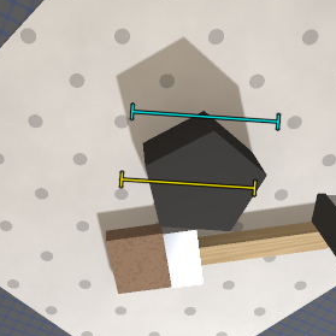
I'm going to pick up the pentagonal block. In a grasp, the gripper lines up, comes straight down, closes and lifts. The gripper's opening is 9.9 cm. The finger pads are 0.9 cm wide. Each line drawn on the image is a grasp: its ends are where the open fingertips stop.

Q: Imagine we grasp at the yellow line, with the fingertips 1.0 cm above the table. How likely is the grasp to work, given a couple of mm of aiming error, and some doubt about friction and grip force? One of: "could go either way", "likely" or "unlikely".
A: likely
